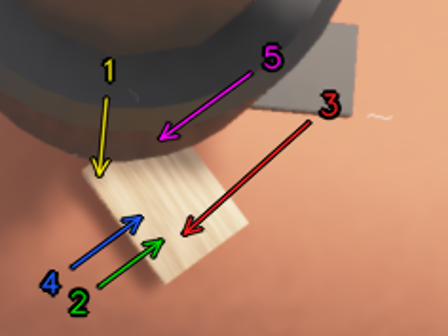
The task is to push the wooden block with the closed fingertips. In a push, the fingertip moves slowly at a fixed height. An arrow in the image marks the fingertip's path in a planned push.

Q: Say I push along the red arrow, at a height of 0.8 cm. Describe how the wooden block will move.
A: It slides, and turns clockwise by about 45° (seen from above).
